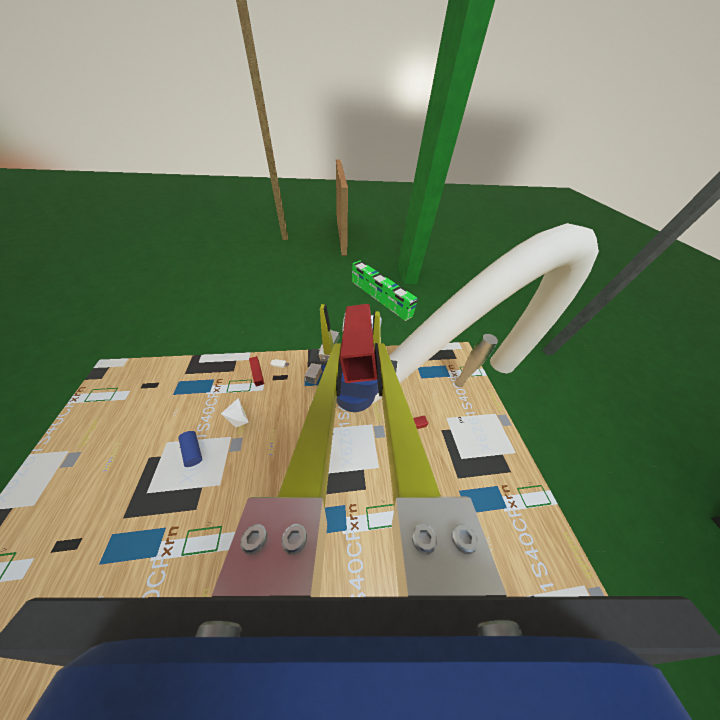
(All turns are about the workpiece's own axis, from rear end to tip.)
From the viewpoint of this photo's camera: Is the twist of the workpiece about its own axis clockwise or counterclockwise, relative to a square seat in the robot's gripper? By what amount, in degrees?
counterclockwise, 8°
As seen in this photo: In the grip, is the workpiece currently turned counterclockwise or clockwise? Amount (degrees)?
counterclockwise, 8°
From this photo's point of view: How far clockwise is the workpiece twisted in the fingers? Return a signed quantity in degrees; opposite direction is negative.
-8
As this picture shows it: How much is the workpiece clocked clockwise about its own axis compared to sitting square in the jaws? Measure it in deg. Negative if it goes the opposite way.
-8
